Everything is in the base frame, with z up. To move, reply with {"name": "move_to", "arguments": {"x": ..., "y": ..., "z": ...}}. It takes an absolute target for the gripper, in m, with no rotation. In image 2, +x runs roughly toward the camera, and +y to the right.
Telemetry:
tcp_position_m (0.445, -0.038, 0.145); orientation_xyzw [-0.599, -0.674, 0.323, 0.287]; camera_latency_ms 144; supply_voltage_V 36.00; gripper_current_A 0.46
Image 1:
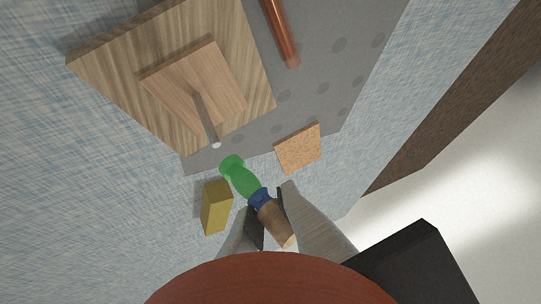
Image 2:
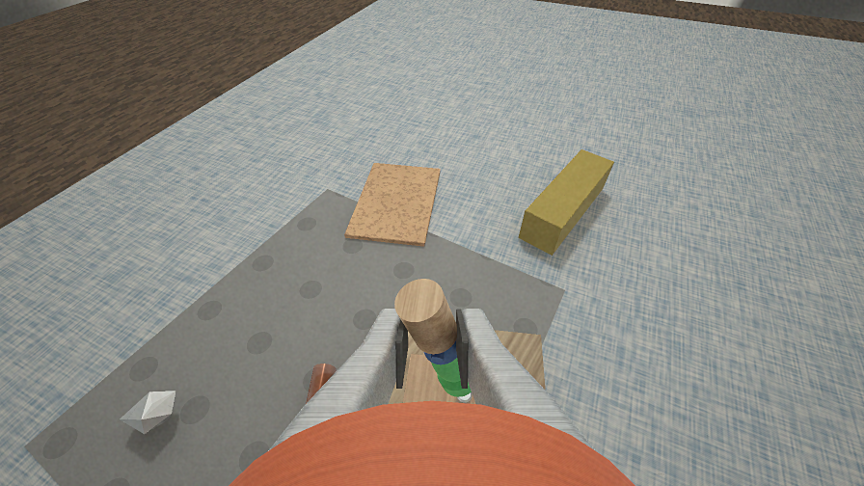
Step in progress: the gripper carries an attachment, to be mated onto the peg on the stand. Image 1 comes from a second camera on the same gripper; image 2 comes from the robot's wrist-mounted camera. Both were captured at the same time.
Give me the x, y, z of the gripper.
(0.445, -0.038, 0.145)

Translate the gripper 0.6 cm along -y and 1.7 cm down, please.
{"name": "move_to", "arguments": {"x": 0.445, "y": -0.044, "z": 0.128}}

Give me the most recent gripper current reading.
0.46 A

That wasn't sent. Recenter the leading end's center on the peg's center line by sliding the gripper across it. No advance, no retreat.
{"name": "move_to", "arguments": {"x": 0.444, "y": -0.034, "z": 0.145}}
